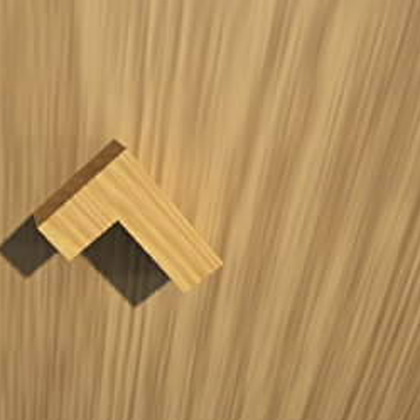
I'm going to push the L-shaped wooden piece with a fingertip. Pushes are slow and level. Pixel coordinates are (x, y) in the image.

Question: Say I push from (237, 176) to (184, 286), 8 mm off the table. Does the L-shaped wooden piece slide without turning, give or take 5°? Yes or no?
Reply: No
